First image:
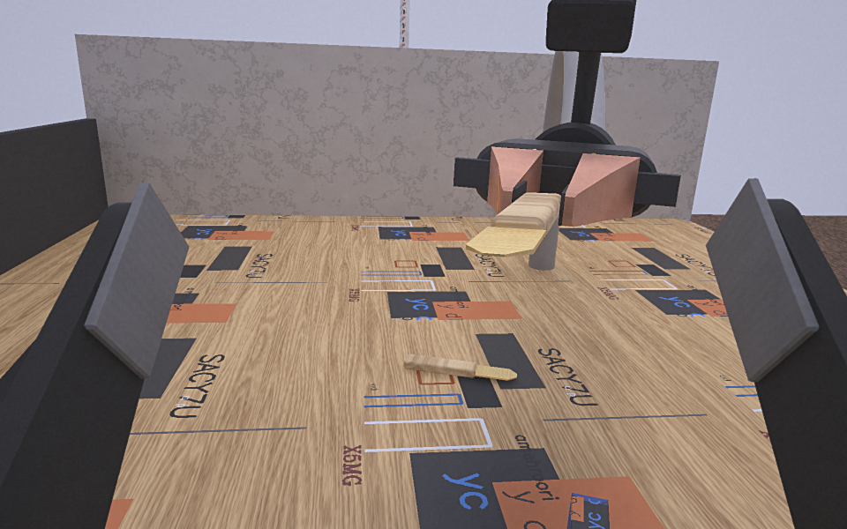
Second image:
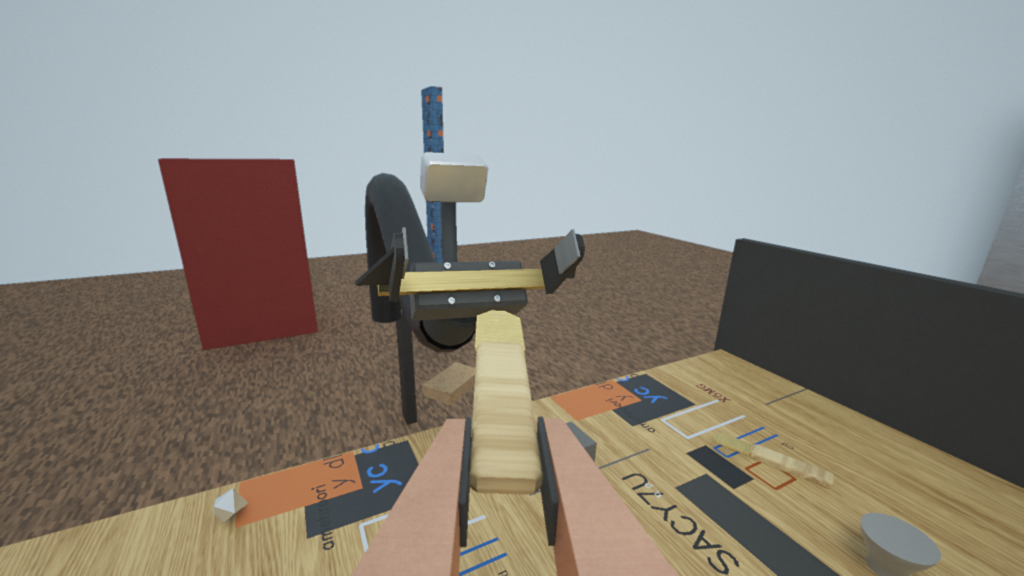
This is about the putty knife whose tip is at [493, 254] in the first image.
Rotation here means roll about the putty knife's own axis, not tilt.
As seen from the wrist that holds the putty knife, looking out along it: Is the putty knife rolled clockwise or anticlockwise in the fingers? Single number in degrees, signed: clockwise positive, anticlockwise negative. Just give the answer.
3
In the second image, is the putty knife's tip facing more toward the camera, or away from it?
away
